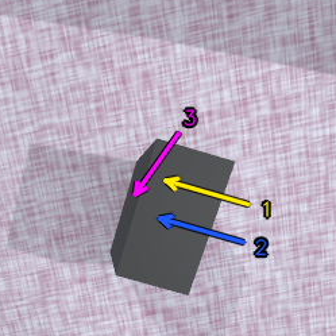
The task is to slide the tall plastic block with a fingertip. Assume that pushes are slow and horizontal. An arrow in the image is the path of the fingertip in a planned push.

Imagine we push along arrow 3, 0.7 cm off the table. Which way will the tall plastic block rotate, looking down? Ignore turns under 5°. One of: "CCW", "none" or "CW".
CCW
